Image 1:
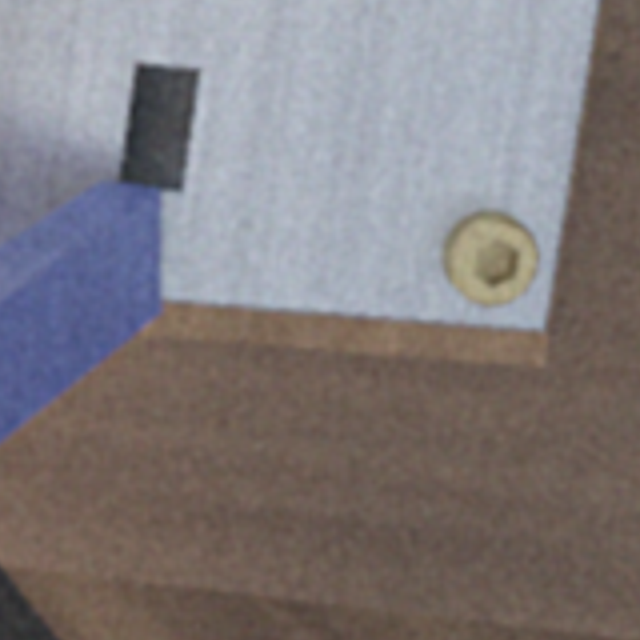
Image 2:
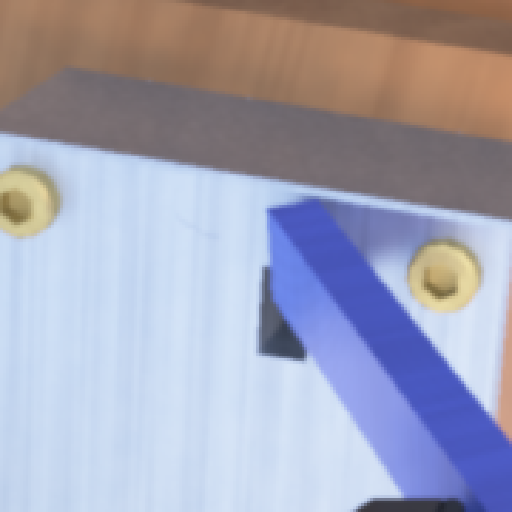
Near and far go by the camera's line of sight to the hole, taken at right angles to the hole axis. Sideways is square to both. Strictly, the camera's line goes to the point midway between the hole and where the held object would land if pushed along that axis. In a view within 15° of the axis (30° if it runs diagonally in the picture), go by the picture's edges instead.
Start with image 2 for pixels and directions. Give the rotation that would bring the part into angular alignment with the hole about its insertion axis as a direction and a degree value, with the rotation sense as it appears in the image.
clockwise 7.3 deg
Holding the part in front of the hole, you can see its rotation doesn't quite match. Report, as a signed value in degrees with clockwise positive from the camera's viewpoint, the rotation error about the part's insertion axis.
-7.3 degrees
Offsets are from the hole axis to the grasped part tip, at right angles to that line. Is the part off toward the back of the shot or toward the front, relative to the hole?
Toward the front
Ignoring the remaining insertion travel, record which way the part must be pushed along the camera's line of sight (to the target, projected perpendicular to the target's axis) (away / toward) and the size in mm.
Away, 7 mm
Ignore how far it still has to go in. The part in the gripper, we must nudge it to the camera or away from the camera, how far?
Away from the camera, 7 mm.
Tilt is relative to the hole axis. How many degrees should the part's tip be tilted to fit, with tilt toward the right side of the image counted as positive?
26.2°
